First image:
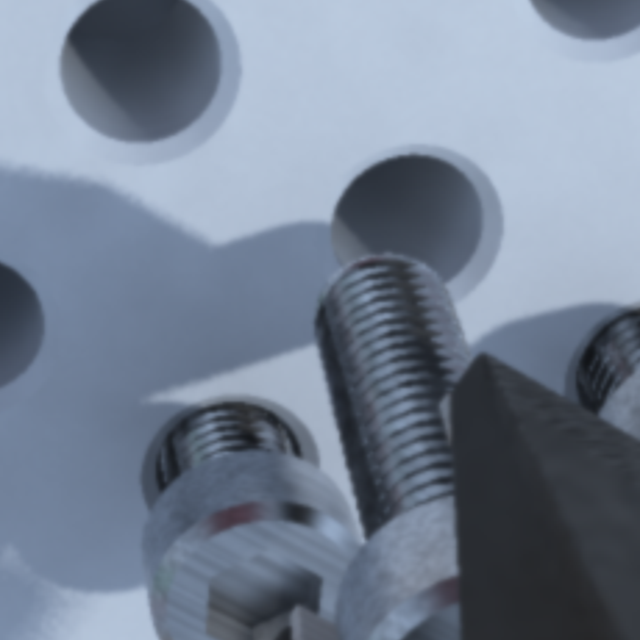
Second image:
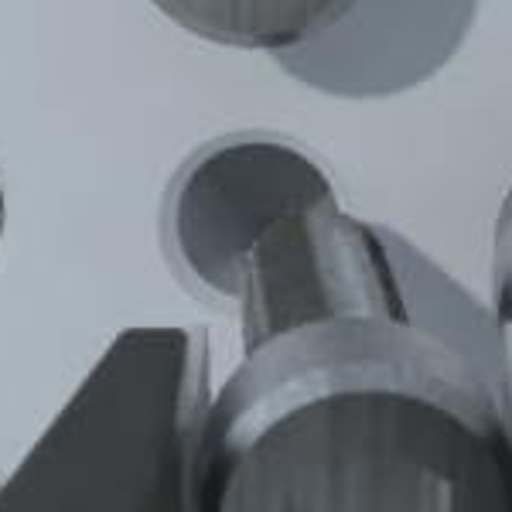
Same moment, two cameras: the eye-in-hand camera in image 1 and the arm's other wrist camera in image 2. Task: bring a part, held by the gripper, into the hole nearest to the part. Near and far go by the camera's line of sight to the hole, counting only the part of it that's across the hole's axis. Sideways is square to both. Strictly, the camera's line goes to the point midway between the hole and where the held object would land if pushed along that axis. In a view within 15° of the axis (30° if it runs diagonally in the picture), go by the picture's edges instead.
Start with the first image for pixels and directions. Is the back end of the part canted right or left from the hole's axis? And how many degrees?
3° left
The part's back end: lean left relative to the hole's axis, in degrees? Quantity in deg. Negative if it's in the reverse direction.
3
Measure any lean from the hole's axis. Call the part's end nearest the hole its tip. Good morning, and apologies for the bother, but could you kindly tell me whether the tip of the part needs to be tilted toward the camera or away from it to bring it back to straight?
Away
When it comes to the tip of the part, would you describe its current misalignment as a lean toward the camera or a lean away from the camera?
Toward
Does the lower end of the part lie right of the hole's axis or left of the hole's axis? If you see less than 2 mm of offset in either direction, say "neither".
Left
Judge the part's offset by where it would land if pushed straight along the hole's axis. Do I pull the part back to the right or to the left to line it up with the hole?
right
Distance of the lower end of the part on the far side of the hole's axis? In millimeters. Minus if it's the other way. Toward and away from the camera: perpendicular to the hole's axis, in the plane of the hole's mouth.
1
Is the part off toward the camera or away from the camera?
away from the camera
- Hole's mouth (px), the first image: [410, 233]
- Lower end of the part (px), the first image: [381, 313]
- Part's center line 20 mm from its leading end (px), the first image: [419, 439]
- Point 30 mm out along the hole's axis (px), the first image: [485, 389]
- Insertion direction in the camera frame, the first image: [-0.11, -0.49, 0.87]
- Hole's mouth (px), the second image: [257, 227]
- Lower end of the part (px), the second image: [314, 278]
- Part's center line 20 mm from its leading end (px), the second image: [330, 355]
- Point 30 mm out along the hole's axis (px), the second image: [238, 339]
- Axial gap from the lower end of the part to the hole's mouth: 9 mm
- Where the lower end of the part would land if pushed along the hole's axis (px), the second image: [316, 247]
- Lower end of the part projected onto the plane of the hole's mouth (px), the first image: [363, 269]
